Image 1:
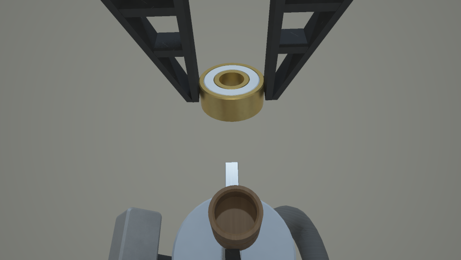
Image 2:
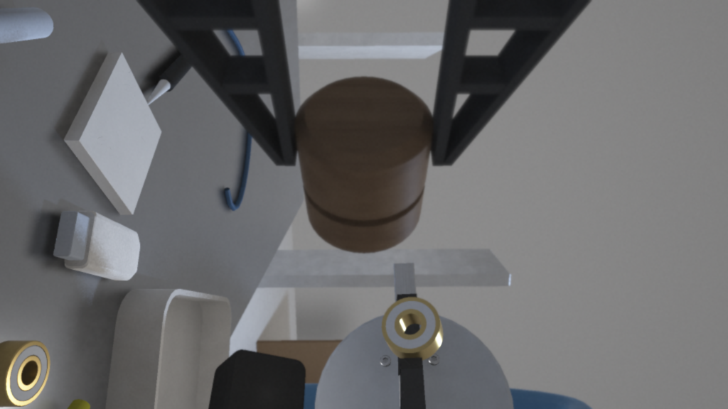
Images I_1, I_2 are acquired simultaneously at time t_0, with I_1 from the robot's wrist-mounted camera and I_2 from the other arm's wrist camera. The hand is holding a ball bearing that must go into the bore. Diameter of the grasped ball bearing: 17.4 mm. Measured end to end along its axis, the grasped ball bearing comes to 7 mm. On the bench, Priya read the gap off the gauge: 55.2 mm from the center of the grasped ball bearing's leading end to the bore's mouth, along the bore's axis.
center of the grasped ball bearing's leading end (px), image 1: (232, 101)
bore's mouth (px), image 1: (235, 211)
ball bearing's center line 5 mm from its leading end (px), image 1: (231, 86)
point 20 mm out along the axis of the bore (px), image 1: (235, 193)
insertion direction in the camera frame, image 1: [0.02, 0.54, 0.84]
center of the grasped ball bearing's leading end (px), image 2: (410, 324)
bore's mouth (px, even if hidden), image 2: (363, 205)
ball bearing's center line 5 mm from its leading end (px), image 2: (413, 330)
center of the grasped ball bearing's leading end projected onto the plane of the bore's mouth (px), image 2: (431, 206)
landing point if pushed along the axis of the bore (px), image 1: (234, 180)

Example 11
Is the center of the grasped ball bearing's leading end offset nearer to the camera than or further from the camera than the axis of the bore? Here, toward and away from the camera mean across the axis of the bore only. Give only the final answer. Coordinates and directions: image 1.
further

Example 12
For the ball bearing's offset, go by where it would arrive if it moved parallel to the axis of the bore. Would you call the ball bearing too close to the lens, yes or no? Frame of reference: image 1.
No

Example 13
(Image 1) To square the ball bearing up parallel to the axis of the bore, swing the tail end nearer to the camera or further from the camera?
nearer

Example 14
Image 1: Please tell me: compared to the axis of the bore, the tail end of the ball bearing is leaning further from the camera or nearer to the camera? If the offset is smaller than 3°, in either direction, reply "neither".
further
